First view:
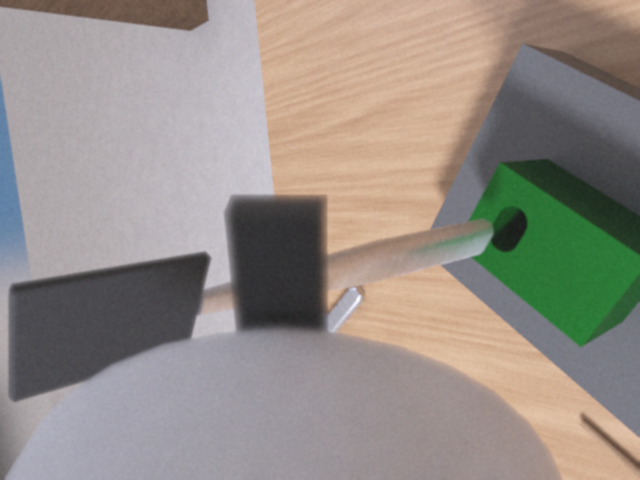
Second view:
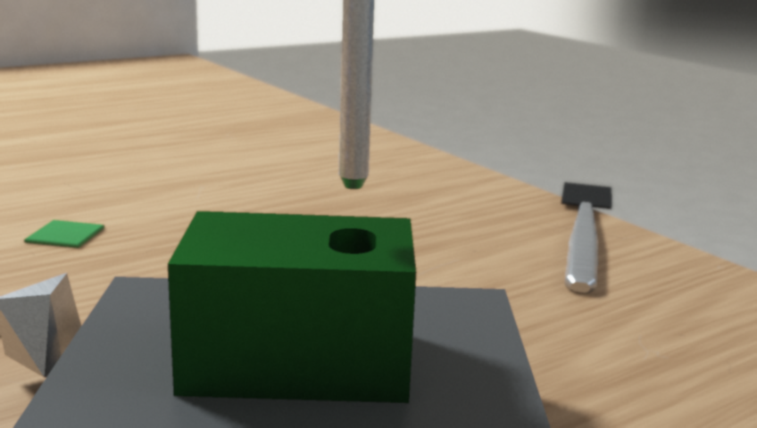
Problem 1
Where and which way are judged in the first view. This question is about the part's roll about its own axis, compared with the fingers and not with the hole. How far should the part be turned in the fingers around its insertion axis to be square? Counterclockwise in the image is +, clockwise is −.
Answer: 16°
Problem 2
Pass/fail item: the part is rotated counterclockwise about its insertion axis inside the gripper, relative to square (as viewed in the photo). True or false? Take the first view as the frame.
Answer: False
